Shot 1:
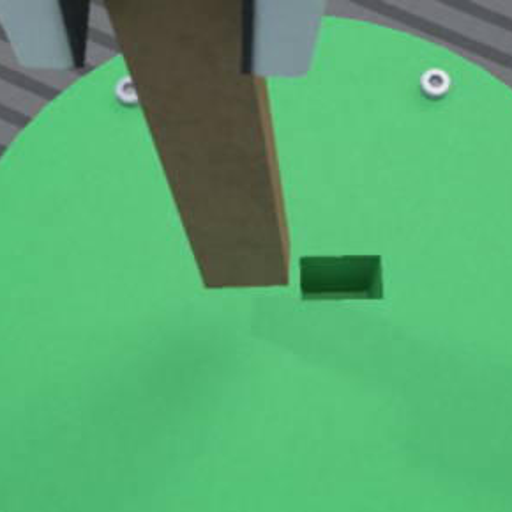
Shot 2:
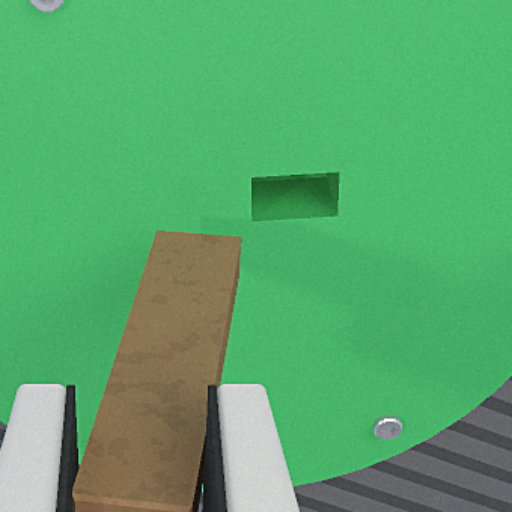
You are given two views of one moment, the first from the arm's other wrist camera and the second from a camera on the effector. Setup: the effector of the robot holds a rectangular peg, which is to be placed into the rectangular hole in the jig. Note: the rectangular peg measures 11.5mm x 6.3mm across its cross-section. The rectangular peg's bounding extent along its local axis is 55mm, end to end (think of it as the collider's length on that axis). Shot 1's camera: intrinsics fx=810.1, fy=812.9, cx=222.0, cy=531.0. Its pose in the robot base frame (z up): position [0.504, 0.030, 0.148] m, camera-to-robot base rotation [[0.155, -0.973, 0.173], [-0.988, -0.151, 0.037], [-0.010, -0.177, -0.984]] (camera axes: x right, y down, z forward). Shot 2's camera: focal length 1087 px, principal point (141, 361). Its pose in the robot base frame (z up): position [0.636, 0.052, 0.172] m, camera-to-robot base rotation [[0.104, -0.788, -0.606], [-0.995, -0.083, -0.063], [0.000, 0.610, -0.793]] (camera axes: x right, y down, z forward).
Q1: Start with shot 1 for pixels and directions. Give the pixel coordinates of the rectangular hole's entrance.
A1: (341, 277)
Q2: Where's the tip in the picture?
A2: (248, 268)
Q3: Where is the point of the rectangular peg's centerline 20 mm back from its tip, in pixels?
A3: (224, 170)
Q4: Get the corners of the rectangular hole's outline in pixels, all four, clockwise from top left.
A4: (299, 256), (381, 254), (383, 298), (300, 300)
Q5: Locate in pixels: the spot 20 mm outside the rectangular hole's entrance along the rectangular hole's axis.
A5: (363, 198)
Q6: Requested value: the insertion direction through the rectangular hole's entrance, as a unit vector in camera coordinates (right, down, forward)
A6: [0.01, 0.18, 0.98]
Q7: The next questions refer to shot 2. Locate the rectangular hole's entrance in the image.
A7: (295, 197)
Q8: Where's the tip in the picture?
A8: (198, 252)
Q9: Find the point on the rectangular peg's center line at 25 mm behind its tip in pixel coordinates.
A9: (173, 353)
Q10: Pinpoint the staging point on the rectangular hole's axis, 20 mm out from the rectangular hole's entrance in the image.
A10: (312, 275)
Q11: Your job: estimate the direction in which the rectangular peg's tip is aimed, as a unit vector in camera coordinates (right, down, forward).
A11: [0.16, -0.56, 0.82]
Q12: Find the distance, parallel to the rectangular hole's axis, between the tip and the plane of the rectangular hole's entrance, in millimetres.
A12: 9 mm
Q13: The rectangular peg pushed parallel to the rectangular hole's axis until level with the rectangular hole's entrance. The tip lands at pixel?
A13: (196, 220)
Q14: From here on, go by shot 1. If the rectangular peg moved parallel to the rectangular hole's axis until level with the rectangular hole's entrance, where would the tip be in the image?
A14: (247, 297)
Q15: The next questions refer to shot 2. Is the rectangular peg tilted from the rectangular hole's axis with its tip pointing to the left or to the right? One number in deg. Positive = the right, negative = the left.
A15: 8
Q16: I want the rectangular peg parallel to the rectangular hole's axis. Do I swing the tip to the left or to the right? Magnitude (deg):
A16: 8 deg left
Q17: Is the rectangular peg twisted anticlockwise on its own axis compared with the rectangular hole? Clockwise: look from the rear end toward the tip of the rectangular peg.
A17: No
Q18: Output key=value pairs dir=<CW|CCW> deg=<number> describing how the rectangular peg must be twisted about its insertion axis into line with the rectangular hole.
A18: dir=CCW deg=4
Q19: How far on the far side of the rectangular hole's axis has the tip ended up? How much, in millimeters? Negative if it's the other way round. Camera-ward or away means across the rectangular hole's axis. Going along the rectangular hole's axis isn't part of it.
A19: 1
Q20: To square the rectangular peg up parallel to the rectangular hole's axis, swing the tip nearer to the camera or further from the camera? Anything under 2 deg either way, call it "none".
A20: Nearer
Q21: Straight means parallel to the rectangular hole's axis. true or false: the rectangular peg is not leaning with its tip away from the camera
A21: false
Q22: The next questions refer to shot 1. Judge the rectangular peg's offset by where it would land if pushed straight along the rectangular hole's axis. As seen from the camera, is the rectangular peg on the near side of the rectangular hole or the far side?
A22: near
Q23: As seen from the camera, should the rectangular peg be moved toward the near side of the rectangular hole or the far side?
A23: far
